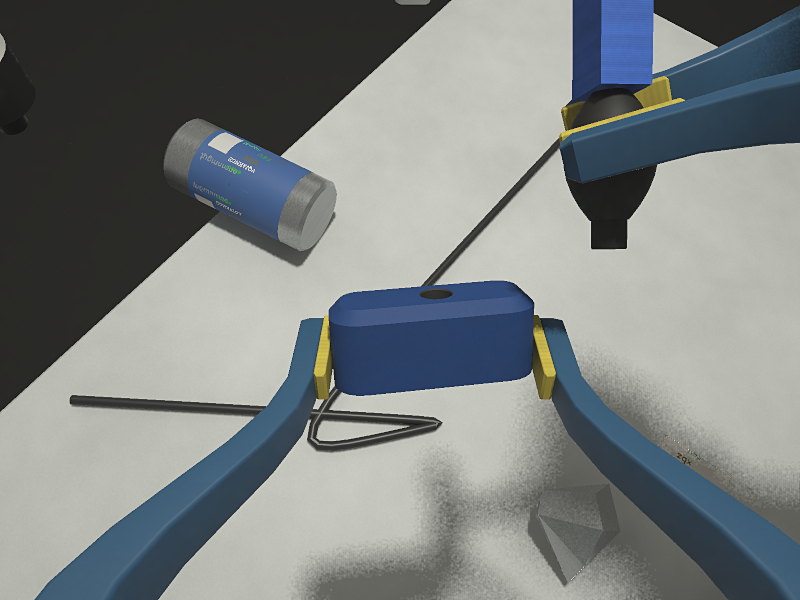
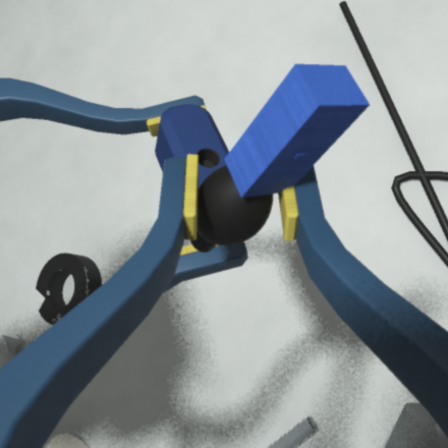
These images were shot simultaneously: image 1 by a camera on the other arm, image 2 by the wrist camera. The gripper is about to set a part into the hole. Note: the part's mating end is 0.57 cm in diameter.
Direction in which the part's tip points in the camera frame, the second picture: [-0.40, 0.59, 0.70]
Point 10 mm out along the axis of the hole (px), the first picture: (434, 242)
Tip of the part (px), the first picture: (608, 249)
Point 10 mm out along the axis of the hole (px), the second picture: (215, 134)
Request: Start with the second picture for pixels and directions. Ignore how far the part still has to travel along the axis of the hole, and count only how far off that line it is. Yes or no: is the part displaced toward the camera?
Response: Yes
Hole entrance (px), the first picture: (436, 293)
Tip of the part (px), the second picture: (201, 241)
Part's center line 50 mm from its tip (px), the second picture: (329, 88)
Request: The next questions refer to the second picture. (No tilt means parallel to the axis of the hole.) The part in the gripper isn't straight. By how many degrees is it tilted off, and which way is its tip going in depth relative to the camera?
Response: 6°, tip toward the camera
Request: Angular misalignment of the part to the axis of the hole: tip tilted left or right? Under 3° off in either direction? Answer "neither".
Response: Left
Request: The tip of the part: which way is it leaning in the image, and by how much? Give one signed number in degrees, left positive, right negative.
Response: 13°
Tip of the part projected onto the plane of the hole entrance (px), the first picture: (604, 306)
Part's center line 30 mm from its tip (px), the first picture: (610, 64)
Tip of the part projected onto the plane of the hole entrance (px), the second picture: (194, 262)
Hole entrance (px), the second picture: (208, 157)
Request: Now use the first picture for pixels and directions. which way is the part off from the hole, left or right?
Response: right
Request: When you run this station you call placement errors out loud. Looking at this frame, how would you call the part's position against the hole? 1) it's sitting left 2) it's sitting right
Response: 2
